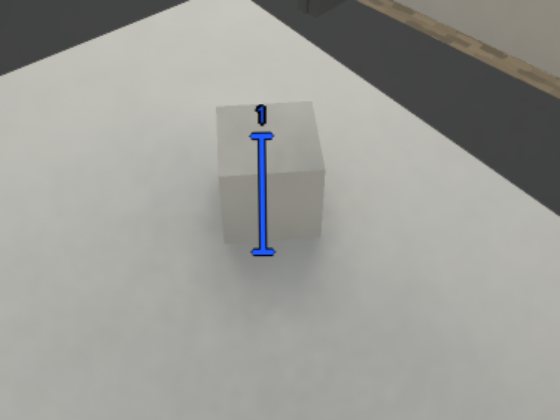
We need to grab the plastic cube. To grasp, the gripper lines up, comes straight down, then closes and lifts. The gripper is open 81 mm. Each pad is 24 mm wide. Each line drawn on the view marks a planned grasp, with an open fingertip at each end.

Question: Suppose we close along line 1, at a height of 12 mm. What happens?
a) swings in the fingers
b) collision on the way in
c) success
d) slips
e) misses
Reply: c
